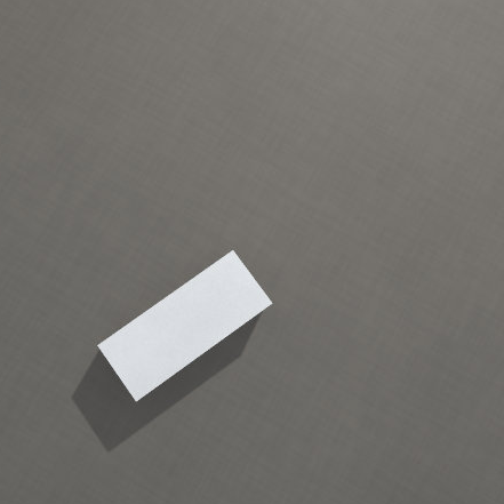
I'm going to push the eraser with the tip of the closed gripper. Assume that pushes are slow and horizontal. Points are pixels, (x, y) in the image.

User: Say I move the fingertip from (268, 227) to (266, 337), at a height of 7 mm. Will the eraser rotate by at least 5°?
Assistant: Yes.
